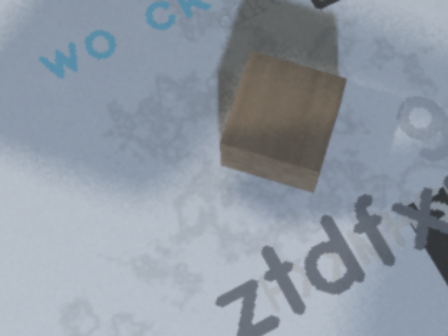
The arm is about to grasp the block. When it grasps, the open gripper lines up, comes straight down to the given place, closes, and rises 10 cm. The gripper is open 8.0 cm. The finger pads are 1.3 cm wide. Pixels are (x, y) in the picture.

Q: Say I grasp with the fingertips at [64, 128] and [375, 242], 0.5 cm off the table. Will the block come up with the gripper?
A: No.
